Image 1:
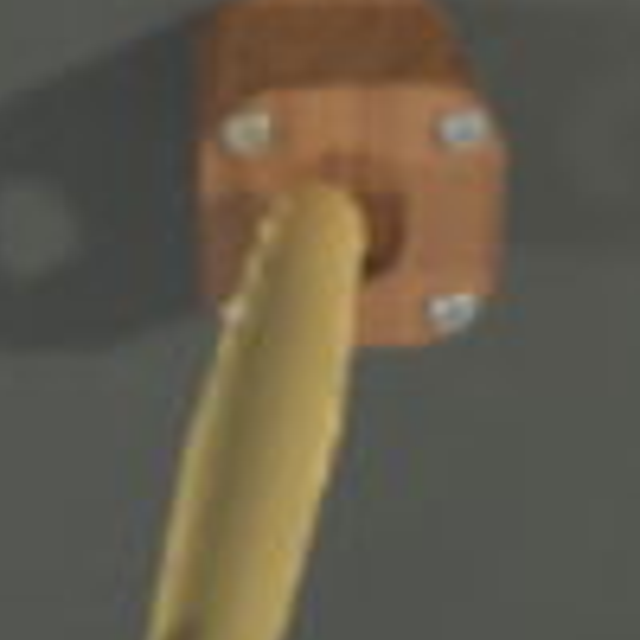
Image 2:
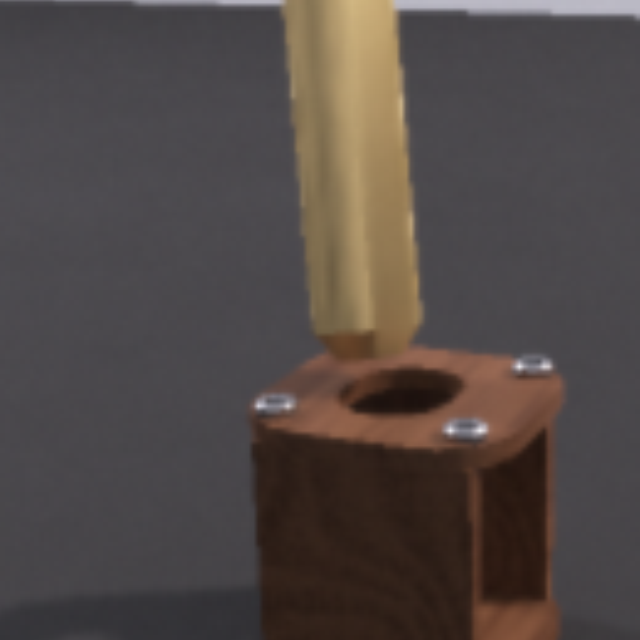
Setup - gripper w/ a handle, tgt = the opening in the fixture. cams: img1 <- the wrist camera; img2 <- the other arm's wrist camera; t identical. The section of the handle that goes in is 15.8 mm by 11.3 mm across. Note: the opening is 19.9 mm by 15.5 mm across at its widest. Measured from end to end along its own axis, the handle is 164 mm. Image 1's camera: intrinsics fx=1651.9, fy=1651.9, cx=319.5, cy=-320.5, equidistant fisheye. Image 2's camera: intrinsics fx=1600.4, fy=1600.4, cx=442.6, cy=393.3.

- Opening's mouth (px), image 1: (343, 220)
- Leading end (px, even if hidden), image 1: (309, 234)
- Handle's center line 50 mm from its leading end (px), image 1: (274, 387)
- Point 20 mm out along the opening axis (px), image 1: (361, 300)
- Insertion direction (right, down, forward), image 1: [-0.09, -0.16, 0.98]
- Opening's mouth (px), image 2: (401, 390)
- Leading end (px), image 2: (370, 357)
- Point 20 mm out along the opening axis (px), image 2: (398, 246)
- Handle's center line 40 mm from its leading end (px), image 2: (344, 56)
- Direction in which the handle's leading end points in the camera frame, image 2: [0.08, 0.99, 0.11]
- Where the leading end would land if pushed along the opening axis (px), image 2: (371, 386)
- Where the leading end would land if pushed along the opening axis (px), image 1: (306, 219)
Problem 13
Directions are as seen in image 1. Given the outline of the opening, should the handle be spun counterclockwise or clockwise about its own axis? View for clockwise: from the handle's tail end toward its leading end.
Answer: Counterclockwise
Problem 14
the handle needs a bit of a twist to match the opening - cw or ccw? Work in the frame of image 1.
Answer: ccw
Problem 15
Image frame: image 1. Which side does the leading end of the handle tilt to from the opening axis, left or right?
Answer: Right
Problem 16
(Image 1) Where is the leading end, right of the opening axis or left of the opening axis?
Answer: Left
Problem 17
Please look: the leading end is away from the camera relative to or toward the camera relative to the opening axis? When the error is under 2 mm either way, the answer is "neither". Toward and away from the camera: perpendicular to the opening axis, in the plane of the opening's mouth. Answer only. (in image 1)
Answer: neither
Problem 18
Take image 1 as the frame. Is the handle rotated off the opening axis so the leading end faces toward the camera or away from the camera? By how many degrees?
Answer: Away, 12.7 deg
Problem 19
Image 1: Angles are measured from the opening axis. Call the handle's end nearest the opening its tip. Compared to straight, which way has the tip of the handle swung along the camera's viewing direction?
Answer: Away from the camera
